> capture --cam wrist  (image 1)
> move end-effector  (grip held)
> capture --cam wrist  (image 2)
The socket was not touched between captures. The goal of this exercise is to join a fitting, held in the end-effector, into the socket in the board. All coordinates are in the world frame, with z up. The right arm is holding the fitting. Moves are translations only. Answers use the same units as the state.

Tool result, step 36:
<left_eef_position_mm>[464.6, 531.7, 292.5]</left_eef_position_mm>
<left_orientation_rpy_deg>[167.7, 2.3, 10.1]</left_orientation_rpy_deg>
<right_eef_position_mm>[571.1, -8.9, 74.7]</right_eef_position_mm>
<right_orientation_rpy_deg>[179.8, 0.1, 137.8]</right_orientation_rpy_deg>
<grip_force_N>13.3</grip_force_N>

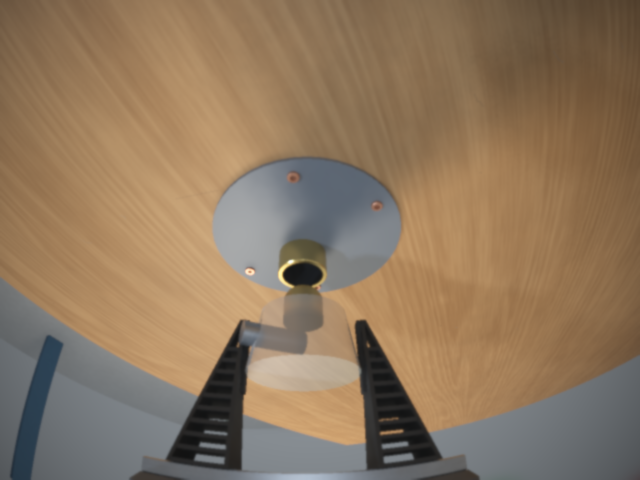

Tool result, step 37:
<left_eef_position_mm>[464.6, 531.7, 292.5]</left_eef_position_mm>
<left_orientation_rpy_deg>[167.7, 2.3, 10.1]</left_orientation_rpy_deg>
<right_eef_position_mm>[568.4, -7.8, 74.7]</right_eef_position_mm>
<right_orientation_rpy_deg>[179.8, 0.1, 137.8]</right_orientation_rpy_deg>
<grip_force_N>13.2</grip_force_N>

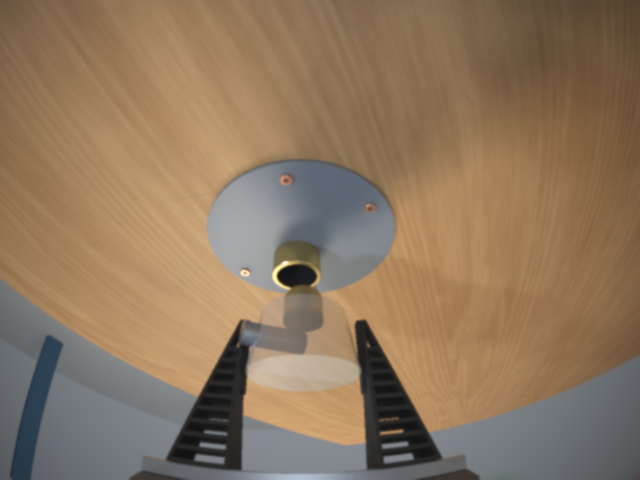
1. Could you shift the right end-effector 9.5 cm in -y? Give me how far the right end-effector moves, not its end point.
[0.0, -95.0, 0.0]
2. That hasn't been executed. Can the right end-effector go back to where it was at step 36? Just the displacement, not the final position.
[2.7, -1.1, 0.0]
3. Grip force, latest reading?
13.2 N
